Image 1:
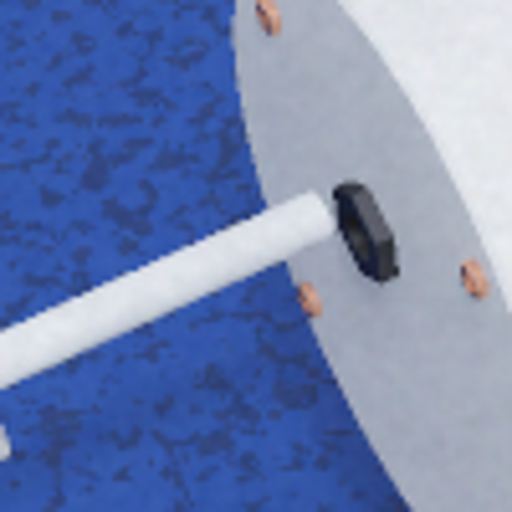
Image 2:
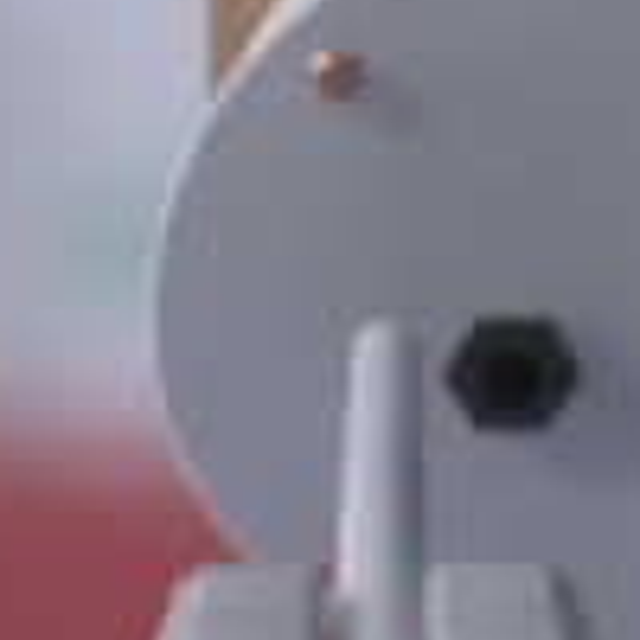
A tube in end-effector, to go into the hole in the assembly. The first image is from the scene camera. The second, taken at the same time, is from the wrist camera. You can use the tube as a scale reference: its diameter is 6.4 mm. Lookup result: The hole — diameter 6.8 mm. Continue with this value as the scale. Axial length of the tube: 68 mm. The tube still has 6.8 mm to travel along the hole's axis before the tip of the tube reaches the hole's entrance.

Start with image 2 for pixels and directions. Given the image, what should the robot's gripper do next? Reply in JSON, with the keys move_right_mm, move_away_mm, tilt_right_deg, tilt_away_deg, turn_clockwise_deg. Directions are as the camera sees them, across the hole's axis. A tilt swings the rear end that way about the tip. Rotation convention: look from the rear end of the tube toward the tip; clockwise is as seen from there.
{"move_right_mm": 12.4, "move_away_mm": 6.0, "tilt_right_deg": -3, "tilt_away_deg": 0, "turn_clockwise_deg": 0}
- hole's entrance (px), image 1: (356, 235)
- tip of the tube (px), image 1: (321, 214)
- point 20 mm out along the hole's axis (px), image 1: (217, 293)
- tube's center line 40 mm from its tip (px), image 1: (34, 345)
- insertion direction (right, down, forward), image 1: [0.86, -0.40, 0.33]
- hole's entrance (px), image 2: (512, 380)
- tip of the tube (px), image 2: (387, 351)
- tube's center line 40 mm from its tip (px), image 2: (382, 563)
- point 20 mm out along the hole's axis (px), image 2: (517, 471)
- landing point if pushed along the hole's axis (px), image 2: (391, 324)
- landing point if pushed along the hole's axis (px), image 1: (369, 194)
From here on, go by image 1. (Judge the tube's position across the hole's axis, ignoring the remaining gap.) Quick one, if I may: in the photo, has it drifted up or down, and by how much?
Up, 4.2 mm
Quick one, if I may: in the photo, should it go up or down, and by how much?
Down, 4.2 mm
